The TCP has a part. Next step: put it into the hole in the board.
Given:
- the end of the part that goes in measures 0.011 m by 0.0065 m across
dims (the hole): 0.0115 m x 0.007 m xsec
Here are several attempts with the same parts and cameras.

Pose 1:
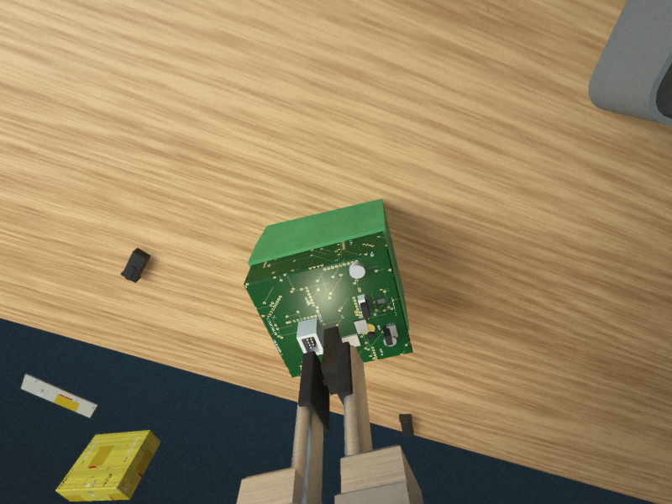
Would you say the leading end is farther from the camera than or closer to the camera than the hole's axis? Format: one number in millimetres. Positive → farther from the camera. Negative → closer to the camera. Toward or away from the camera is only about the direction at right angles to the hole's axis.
-24.5
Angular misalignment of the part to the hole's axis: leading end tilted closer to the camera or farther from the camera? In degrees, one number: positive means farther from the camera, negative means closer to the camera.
11
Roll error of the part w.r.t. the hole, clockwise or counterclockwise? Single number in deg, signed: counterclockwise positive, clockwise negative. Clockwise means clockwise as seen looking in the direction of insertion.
-1
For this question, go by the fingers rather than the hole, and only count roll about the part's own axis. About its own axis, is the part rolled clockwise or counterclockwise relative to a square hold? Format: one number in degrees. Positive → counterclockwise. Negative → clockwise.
-4

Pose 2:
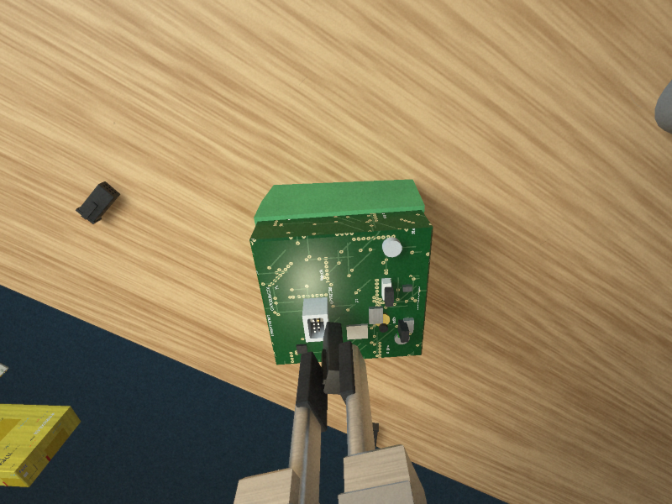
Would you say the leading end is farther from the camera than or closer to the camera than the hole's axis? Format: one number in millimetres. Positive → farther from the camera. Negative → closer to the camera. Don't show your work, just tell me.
1.5
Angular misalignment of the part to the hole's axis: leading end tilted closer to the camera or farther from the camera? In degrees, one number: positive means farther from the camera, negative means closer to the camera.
0
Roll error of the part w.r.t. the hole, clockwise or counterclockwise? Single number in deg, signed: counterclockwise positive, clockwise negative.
-14
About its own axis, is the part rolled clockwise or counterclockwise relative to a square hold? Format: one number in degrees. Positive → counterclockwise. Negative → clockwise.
-31

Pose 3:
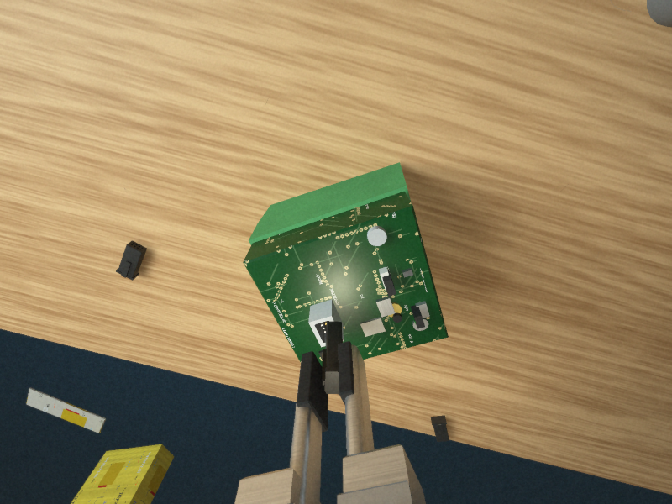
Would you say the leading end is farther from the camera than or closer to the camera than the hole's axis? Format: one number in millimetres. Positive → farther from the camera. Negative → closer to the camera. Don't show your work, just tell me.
-1.6
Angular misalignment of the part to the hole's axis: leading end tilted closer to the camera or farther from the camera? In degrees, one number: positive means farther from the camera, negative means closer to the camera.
-3
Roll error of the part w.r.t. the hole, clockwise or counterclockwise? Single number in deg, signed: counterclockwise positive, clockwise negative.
-23
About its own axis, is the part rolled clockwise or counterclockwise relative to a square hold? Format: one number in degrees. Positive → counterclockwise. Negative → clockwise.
-23
